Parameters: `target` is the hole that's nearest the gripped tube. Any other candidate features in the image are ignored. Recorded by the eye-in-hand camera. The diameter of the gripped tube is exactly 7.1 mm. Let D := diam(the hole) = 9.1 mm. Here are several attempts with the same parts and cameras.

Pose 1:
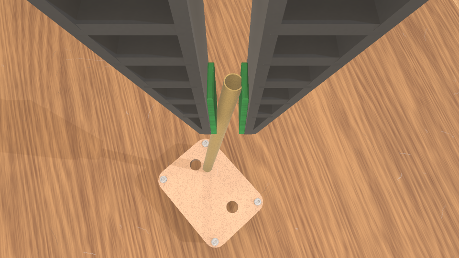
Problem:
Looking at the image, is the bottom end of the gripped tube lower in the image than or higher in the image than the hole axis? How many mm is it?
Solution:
2.9 mm lower

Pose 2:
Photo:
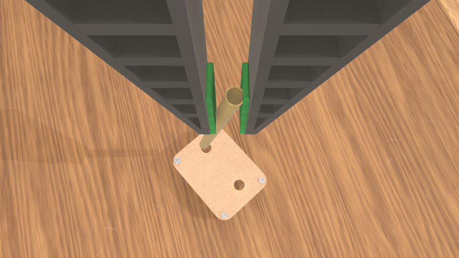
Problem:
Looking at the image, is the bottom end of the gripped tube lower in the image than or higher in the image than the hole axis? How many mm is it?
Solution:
3.5 mm lower

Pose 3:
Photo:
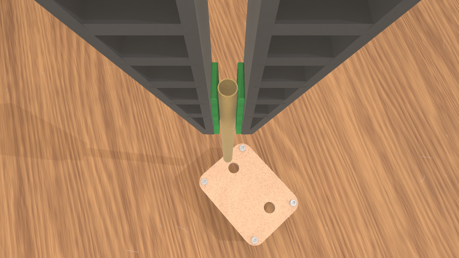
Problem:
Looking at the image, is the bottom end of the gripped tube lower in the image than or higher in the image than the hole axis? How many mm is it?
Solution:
5.2 mm higher

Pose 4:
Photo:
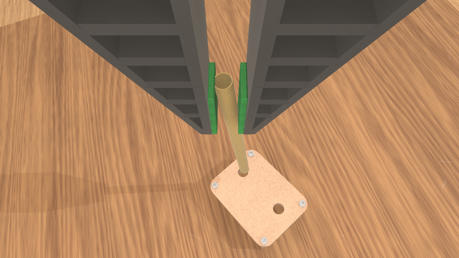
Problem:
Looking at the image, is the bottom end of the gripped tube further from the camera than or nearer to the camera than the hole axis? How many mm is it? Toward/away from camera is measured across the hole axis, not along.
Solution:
8.7 mm nearer

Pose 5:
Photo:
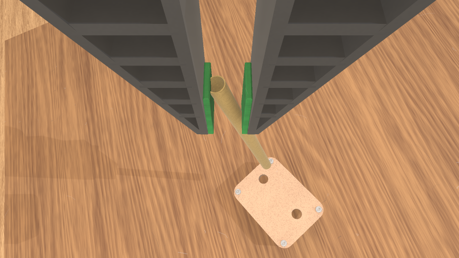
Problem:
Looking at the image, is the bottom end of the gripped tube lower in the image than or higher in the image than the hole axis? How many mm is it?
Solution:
0.7 mm higher
